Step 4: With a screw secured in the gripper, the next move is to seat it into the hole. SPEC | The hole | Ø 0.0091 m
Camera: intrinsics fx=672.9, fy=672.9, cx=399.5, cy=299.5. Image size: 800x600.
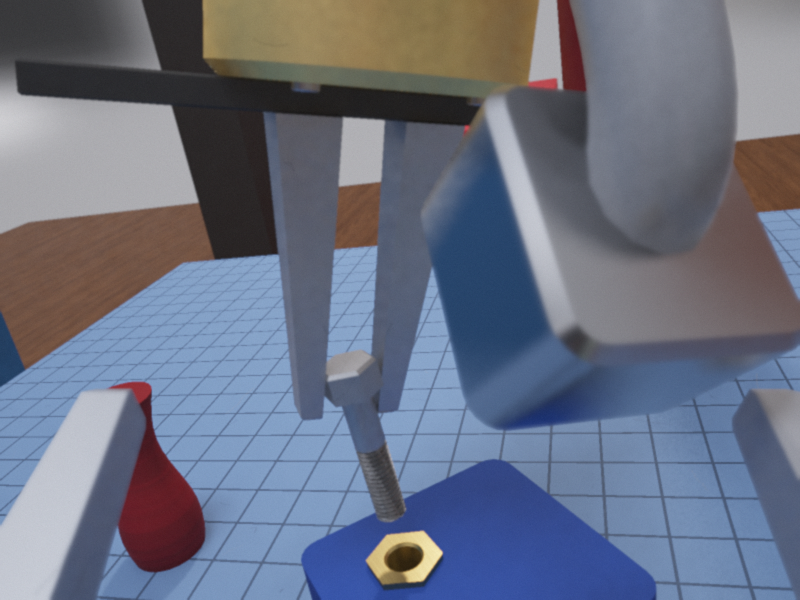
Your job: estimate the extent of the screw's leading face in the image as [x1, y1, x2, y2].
[376, 502, 406, 522]

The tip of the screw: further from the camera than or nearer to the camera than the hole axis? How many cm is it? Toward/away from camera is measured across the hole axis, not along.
0.32 cm further

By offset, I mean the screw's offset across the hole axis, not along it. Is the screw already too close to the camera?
No

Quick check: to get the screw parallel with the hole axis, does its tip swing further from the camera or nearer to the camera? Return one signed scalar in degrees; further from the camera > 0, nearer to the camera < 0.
1

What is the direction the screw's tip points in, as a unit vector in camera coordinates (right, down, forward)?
[0.24, 0.91, 0.35]

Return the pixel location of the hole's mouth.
(403, 556)

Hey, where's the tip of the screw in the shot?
(391, 512)

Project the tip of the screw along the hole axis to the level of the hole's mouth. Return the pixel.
(399, 548)

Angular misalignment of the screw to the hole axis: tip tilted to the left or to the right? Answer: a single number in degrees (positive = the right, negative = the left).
4

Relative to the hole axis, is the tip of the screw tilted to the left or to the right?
Right

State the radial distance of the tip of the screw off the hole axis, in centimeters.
0.33
